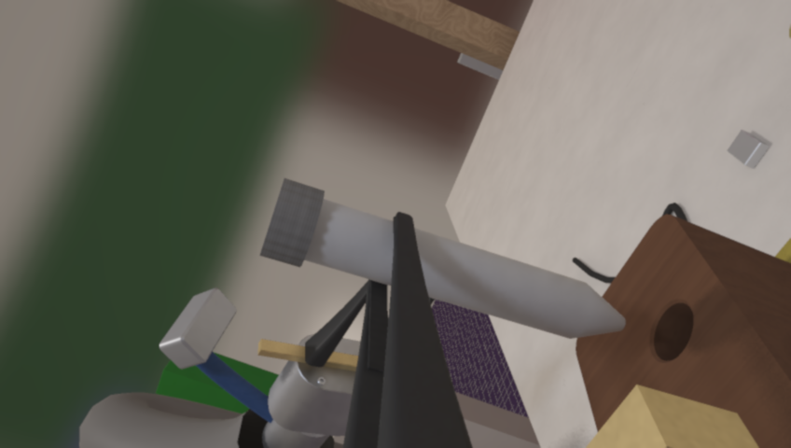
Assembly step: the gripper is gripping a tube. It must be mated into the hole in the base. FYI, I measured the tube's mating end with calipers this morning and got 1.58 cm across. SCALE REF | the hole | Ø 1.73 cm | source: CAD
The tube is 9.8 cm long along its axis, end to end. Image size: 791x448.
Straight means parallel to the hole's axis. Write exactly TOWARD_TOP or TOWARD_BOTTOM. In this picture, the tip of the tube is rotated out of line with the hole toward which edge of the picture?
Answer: TOWARD_TOP
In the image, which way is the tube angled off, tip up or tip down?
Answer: Tip up
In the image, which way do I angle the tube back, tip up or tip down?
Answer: Tip down
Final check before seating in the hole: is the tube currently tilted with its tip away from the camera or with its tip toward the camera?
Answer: It is tilted with its tip 5° away from the camera.
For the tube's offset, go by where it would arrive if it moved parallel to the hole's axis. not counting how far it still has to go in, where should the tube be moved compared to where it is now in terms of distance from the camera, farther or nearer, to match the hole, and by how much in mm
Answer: farther, 4.4 mm
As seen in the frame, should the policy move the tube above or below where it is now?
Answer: Above
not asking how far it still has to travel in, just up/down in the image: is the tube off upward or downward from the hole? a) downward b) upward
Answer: a
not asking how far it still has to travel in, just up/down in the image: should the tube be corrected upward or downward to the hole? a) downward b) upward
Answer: b
